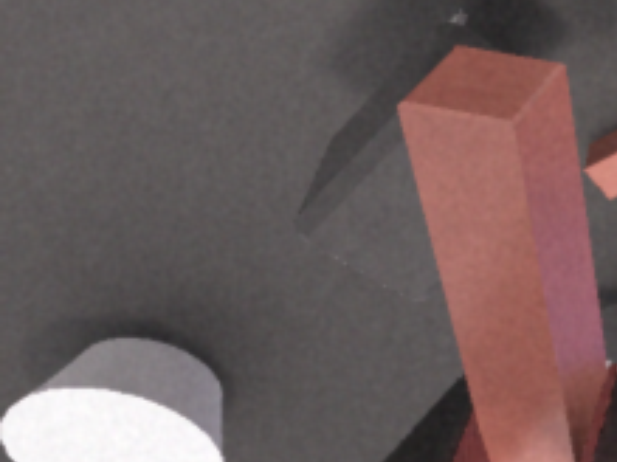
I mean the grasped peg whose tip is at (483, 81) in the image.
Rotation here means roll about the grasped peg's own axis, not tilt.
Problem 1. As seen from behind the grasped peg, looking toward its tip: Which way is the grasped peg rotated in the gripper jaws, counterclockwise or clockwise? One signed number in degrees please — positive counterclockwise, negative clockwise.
+12

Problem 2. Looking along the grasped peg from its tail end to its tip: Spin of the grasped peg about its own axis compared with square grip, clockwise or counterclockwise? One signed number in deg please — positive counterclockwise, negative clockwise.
+12

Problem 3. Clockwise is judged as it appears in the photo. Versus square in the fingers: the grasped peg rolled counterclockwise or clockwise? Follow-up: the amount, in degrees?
clockwise, 12 deg
